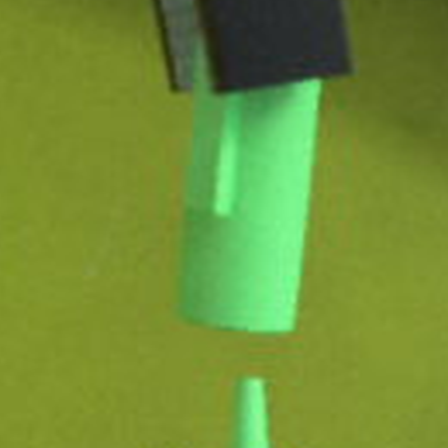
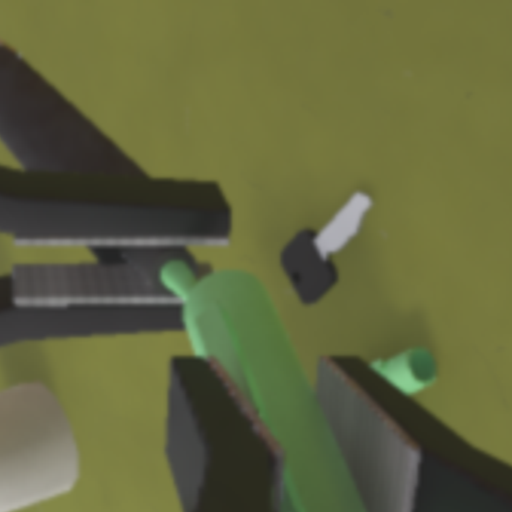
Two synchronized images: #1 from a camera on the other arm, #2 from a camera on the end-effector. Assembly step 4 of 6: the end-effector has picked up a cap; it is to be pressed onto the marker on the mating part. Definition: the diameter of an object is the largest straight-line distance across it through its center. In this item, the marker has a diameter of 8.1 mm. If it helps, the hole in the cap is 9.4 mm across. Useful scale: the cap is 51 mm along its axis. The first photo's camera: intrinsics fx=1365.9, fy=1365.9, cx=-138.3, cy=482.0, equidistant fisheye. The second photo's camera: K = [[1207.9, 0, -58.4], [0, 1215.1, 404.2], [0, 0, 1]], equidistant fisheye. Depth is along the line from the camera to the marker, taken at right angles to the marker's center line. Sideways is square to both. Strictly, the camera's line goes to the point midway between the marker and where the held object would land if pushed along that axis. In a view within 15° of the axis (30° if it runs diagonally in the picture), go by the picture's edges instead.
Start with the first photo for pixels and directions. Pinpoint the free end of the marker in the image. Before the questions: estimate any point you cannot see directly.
(248, 379)

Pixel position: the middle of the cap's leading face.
(232, 322)

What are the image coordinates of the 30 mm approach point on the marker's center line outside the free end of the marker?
(244, 67)

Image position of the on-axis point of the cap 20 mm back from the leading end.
(254, 114)

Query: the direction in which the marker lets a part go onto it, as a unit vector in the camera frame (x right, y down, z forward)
[0.00, 1.00, 0.08]

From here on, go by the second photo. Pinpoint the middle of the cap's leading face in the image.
(226, 307)

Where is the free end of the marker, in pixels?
(198, 299)

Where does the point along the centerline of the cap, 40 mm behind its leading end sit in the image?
(301, 500)

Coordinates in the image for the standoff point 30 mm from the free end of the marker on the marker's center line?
(296, 411)

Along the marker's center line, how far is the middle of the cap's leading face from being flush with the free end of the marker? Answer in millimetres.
5.4 mm

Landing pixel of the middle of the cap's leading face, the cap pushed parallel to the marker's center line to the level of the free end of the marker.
(210, 290)

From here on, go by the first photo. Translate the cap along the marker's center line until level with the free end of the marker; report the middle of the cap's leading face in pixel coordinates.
(232, 378)

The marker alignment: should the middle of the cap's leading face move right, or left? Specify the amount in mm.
Right, 1.6 mm
